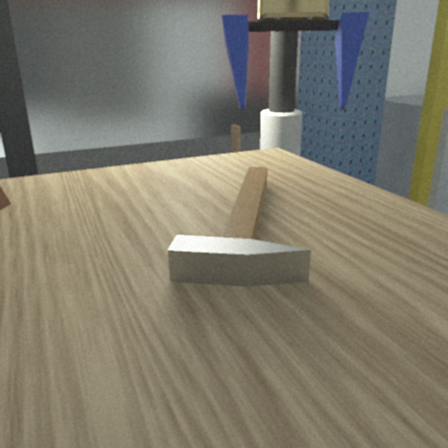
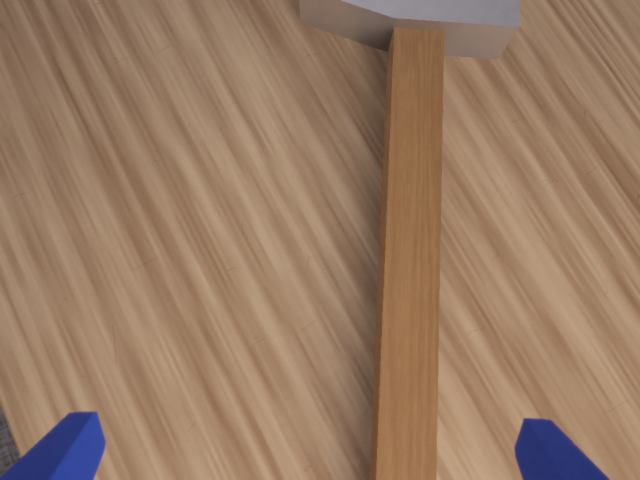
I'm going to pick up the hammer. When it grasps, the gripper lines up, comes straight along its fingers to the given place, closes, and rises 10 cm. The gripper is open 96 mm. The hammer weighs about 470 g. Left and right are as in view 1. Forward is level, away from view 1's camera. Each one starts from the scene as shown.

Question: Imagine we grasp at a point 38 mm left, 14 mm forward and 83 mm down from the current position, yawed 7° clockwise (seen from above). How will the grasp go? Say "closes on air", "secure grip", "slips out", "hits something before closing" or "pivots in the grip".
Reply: pivots in the grip

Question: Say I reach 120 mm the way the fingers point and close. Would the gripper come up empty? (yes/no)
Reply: yes

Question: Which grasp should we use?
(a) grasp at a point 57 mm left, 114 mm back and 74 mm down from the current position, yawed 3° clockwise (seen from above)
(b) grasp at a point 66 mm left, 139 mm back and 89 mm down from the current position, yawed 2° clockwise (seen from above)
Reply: (b)

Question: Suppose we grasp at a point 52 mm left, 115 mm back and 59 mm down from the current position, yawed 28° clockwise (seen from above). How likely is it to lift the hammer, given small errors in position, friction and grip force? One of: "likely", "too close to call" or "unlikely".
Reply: unlikely

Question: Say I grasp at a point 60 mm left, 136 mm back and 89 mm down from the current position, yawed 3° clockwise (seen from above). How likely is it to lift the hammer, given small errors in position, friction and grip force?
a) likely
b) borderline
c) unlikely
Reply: a

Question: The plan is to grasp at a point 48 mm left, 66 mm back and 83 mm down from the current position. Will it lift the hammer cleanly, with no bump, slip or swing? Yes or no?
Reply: No

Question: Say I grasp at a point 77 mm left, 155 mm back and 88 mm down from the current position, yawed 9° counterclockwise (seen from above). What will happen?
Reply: It's held firmly, and lifts cleanly.
